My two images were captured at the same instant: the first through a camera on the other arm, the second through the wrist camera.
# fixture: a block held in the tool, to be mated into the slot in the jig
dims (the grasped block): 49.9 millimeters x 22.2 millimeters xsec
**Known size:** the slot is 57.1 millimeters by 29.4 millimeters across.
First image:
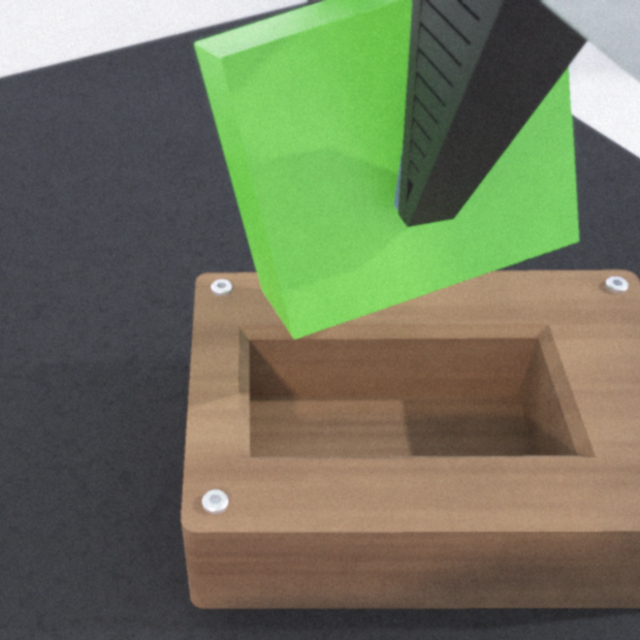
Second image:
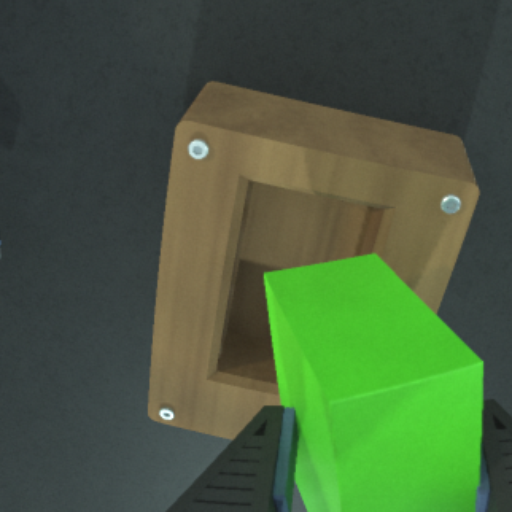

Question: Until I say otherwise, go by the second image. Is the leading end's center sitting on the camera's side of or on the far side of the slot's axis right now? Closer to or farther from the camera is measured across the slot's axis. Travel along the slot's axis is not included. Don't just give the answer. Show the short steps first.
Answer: The second image: leading end at (330, 370), slot at (291, 304)
The first image: leading end at (411, 268), slot at (403, 386)
Let g be the gap along the axis, d the offset away from the second image's camera, and s the offset to the right in the second image
s ≈ 9.9 mm
In the second image it looks 12.6 mm out along the axis: 0.62 g + 0.79 d - 0.04 s = 12.6
In the first image it looks -2.6 mm across the axis (right is positive): 0.93 d - 0.37 s = -2.6
Solving: g = 19.5 mm, d = 1.1 mm
=> far side
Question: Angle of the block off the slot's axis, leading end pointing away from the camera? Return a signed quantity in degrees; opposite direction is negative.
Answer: 13
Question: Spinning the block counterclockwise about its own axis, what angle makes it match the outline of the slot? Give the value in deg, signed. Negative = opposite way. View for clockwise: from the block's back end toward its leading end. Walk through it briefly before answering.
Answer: Across its leading end, its midline runs from (277, 381) to (381, 359)
Matched to the slot, that would run from (277, 369) to (380, 370)
So it's rolled about 15° counterclockwise
=> -15
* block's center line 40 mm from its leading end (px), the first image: (370, 28)
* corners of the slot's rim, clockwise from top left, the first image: (249, 332), (540, 330), (581, 448), (249, 449)
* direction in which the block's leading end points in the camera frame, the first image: [0.26, 0.82, 0.50]
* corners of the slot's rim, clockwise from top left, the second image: (247, 184), (384, 213), (329, 399), (214, 376)
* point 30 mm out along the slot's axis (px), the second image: (277, 396)
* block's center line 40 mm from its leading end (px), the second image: (403, 493)
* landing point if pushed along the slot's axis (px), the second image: (334, 313)
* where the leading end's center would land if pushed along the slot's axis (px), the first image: (397, 348)
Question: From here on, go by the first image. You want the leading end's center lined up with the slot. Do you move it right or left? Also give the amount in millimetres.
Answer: right, 2.5 mm
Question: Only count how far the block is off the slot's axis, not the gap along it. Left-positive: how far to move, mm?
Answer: -2.5 mm
